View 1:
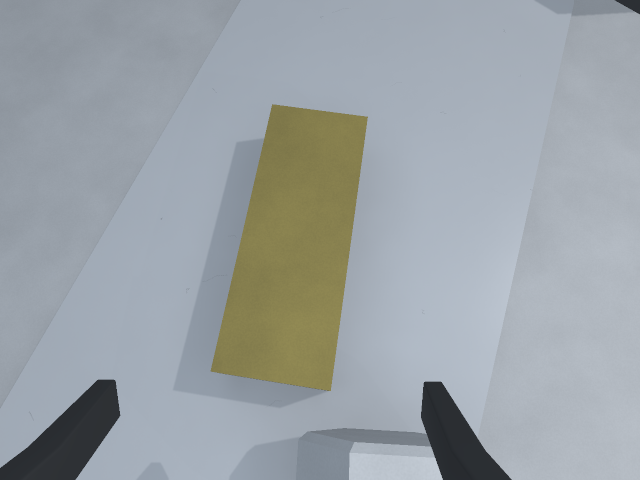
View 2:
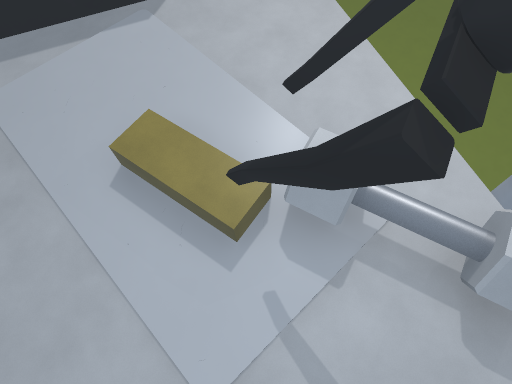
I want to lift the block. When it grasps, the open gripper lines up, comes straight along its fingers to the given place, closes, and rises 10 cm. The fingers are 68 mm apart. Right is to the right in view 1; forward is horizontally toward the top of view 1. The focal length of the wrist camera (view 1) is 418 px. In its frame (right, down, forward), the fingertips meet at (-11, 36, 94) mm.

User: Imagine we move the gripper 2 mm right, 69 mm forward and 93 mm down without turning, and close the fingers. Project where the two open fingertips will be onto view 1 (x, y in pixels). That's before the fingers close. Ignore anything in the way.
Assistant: (230, 245) and (369, 246)

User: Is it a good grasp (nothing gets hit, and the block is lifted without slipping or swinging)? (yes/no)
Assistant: yes

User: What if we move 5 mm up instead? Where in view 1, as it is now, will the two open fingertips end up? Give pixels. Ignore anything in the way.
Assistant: (108, 398) and (427, 400)

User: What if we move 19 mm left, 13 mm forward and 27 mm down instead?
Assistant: (100, 348) and (331, 349)

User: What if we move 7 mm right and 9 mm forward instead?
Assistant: (153, 358) and (448, 360)
